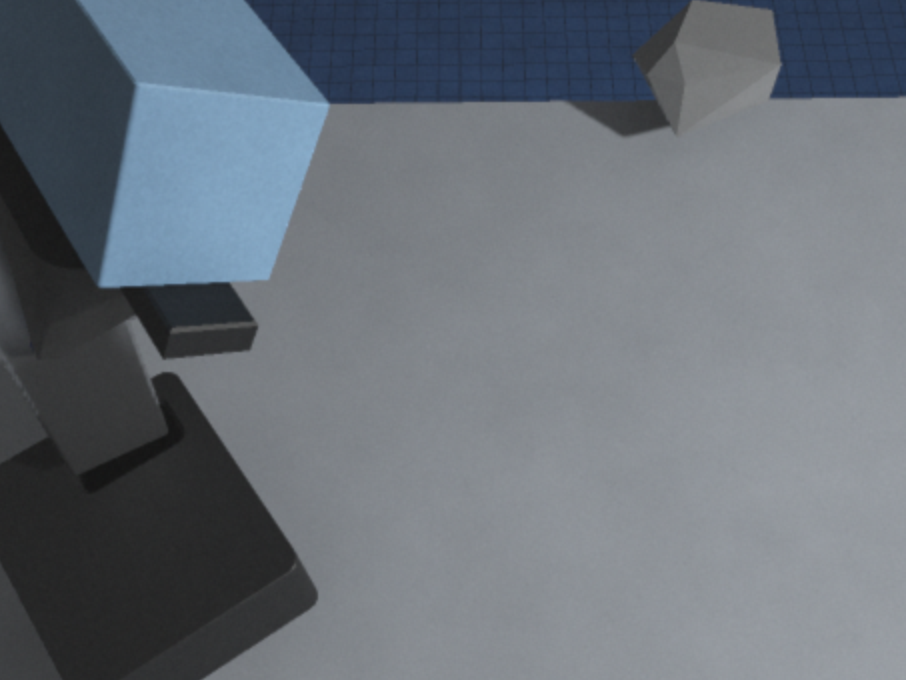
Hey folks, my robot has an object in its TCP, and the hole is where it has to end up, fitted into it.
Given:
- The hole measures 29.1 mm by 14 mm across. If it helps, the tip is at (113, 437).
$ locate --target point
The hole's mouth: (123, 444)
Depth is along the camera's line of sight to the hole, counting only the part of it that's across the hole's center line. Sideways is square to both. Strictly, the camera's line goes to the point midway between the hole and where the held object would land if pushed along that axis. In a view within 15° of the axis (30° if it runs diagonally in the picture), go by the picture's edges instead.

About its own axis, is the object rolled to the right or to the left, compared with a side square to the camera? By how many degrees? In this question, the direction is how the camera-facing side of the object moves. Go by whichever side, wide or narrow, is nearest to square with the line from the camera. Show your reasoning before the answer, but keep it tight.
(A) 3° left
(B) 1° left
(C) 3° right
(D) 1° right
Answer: Across its tip, its midline runs from (63, 459) to (160, 416)
Square to the camera, that would run from (62, 457) to (161, 418)
So it's rolled about 3° to the right
So: C
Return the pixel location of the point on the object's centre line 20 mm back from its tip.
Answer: (94, 398)
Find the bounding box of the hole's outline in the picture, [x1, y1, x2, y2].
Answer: [62, 398, 183, 492]
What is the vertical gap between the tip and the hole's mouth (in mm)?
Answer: 3.9
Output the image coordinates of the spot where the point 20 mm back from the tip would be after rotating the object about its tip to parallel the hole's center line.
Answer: (81, 400)
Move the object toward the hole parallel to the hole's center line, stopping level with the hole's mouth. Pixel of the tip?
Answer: (118, 444)
